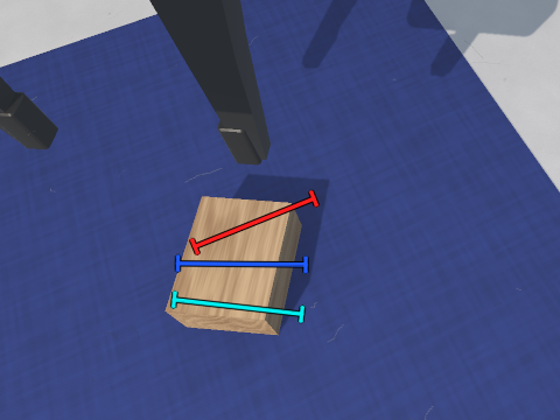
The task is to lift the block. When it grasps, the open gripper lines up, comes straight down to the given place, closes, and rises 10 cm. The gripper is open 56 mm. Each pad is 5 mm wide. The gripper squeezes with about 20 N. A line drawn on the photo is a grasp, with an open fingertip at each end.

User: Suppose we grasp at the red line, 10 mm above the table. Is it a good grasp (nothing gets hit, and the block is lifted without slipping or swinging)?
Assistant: No
